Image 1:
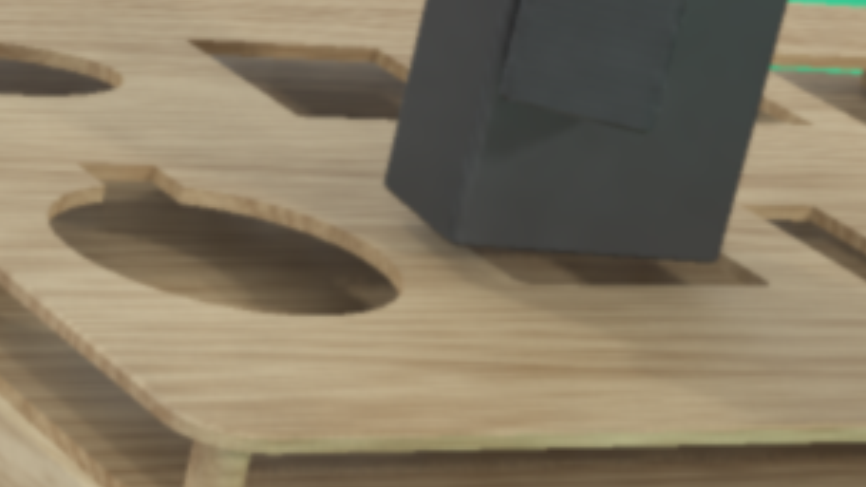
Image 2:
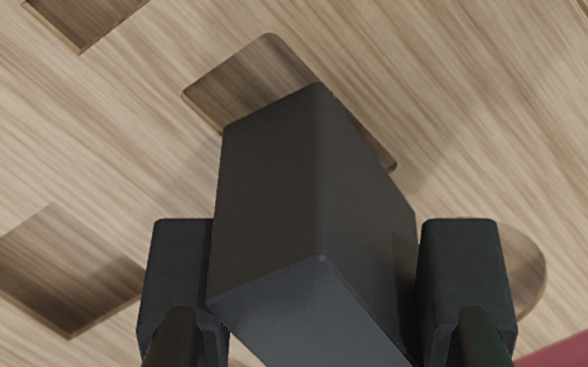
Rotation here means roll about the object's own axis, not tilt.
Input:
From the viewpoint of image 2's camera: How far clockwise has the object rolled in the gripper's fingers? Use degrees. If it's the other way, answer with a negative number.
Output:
-30.8
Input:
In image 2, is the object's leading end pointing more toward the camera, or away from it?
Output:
Away
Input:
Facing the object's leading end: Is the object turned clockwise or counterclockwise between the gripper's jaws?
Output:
Clockwise
